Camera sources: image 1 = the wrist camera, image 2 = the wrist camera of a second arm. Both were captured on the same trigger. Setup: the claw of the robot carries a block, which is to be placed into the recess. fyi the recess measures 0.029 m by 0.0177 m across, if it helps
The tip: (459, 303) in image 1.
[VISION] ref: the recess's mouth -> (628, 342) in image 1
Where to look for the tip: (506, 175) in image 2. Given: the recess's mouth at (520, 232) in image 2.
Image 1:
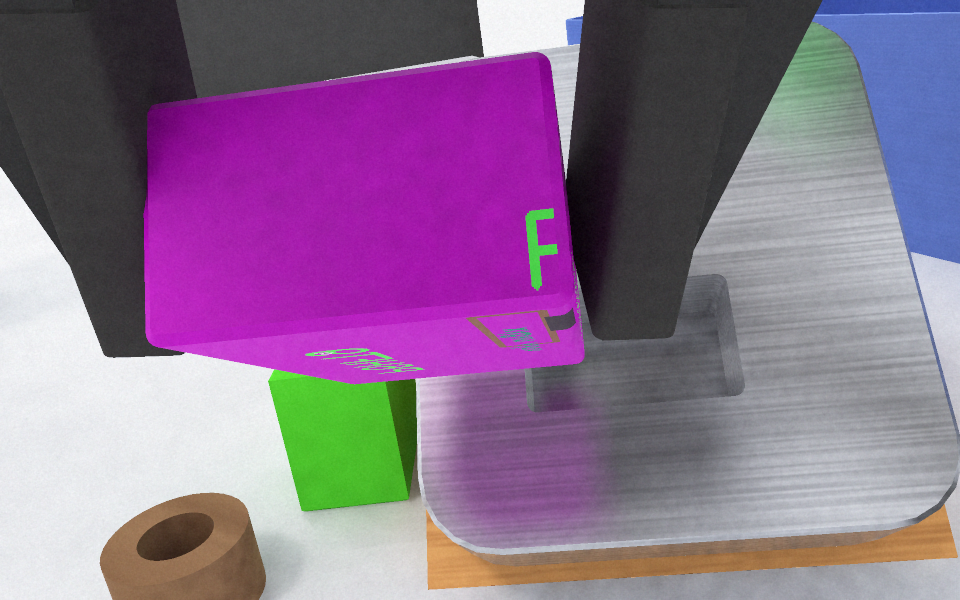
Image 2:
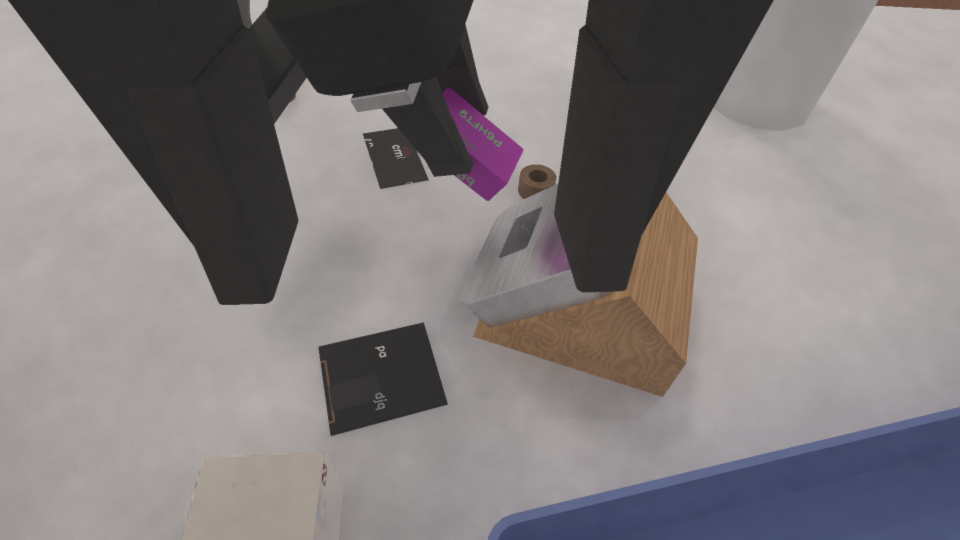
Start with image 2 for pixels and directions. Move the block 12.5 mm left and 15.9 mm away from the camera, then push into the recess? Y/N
No. That move goes the wrong way. Swing the block's tail end 10° right and 9° towards the camera, pivoting on its tip. Shift the block 12.5 mm left and 15.9 mm towards the camera. Then slide it straight in.
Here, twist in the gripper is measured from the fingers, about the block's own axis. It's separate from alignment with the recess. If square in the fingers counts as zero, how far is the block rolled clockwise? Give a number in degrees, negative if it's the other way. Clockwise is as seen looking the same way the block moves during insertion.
-2
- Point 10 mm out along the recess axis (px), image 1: (629, 316)
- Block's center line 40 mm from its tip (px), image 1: (369, 221)
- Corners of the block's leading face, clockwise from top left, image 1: (346, 252), (565, 227), (578, 357), (353, 378)
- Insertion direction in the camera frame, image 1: [0.15, 0.38, 0.92]
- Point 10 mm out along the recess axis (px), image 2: (507, 217)
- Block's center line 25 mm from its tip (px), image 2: (465, 142)
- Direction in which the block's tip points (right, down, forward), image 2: [0.78, 0.58, 0.24]
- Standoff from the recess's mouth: 20.3 mm
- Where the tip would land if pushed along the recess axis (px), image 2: (531, 205)
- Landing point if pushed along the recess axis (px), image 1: (483, 357)
